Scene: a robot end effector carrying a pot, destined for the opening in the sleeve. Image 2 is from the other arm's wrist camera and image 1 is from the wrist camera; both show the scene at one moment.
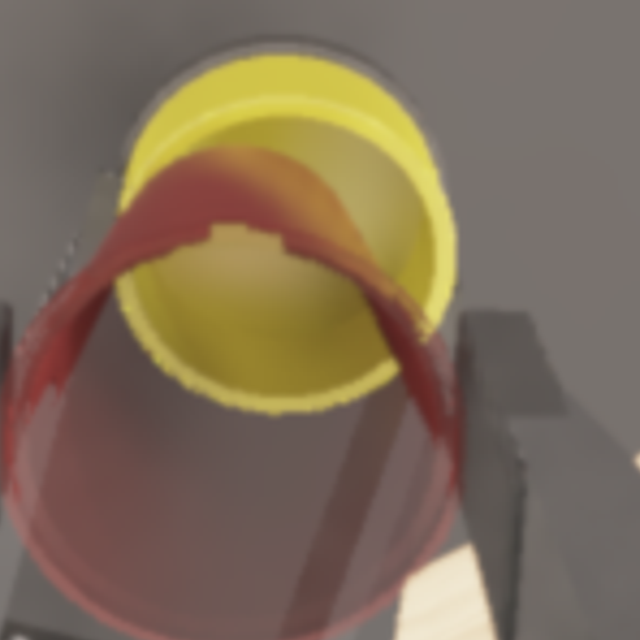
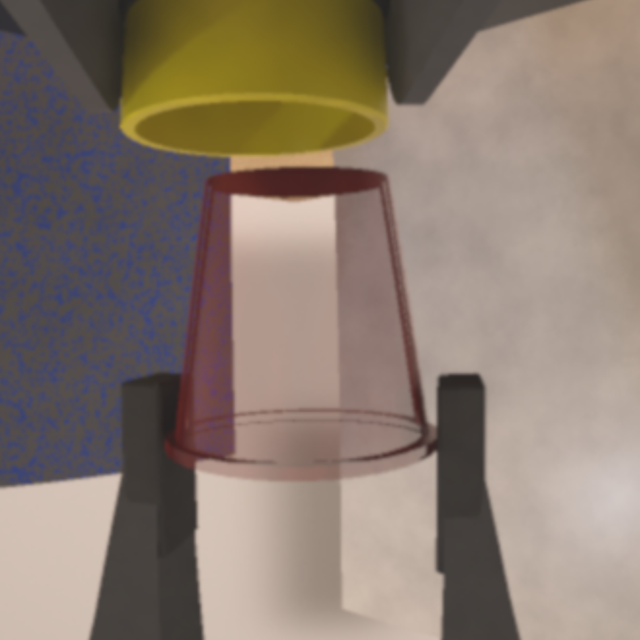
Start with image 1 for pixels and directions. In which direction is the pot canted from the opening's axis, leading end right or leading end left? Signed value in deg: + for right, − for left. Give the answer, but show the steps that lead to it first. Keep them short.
Leading end at [235, 261]
30 mm back along its center line: [233, 387]
If it were straight, that would be at [233, 390]
The difference has a component of 0.2 px right
At about 10.36 px/mm, that's 0.2 / 10.36 = 0.0 mm
Its back end leans asin(0.0 / 30) = 0° that way
Answer: 0
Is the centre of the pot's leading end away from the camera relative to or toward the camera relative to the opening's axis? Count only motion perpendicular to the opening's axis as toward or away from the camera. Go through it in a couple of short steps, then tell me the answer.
Image 1: leading end at [235, 261], opening at [283, 260]
Image 2: leading end at [297, 181], opening at [254, 132]
Let g be the gap along the axis, d the offset away from image 1's camera, and s the offset to the right in image 1
s ≈ -5.8 mm
In image 1 it looks -0.2 mm out along the axis: 0.41 g + 0.91 d + 0.04 s = -0.2
In image 2 it looks 7.7 mm out along the axis: 0.98 g - 0.21 d + 0.07 s = 7.7
Solving: g = 7.6 mm, d = -3.4 mm
Answer: toward
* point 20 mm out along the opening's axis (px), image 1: [288, 336]
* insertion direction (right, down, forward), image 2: [-0.02, -0.99, 0.17]
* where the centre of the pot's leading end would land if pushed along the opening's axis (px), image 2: [296, 134]
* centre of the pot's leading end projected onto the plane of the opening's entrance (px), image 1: [235, 235]
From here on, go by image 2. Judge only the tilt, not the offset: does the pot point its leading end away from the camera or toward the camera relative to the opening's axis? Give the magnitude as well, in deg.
1° toward
